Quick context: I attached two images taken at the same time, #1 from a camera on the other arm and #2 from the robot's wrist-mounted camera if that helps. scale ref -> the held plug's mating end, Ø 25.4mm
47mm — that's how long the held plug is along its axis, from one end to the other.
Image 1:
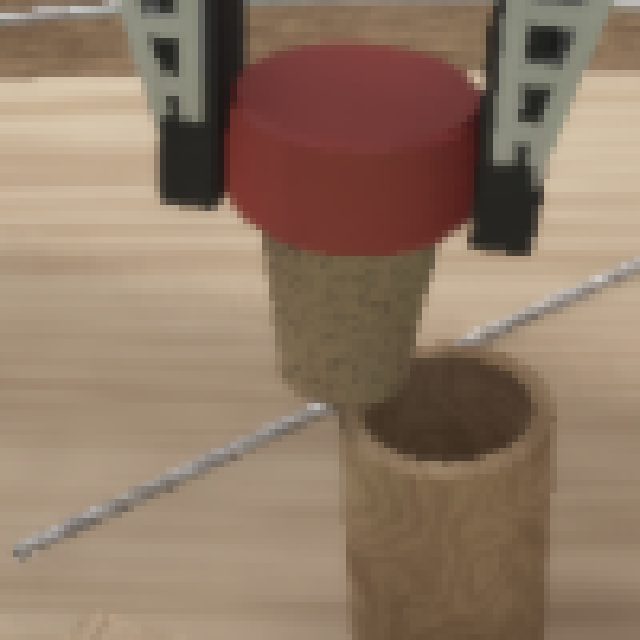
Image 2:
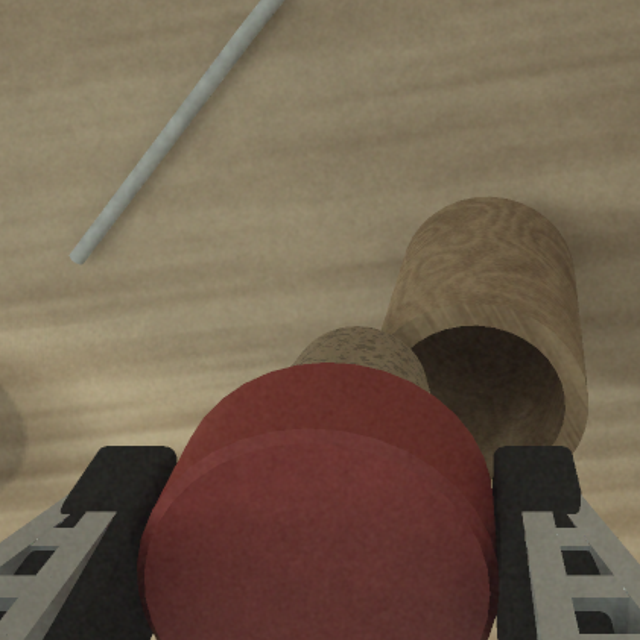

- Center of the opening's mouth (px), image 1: [446, 406]
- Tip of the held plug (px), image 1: [343, 370]
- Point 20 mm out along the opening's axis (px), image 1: [445, 295]
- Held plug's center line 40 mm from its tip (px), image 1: [356, 131]
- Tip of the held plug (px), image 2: [359, 389]
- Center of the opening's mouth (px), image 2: [475, 406]
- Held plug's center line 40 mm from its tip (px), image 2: [325, 555]
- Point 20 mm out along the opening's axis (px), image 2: [467, 486]
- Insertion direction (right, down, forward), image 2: [0.07, -0.43, 0.90]
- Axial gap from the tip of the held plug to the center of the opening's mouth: 2.3 mm
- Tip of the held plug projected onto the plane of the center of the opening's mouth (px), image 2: [361, 381]
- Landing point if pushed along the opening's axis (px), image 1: [344, 382]
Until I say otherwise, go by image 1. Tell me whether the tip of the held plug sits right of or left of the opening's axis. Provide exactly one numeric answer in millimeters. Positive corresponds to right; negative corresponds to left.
-15.3
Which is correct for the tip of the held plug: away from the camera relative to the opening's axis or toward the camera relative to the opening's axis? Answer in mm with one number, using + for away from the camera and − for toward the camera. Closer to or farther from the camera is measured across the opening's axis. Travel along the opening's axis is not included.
6.7
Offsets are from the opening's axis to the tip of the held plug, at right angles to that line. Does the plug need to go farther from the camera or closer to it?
Closer to the camera, by 6.7 mm.
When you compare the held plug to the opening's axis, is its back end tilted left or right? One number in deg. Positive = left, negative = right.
-4.8
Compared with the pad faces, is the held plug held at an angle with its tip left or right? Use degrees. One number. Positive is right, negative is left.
0.0
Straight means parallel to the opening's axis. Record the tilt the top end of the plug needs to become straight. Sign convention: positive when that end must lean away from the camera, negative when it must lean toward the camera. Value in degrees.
-2.7°
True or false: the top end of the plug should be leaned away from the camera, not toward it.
False
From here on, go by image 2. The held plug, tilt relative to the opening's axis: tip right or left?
Left
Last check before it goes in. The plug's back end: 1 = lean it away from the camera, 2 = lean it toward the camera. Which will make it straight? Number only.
1
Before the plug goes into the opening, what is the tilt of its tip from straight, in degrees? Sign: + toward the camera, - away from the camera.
-4.3°
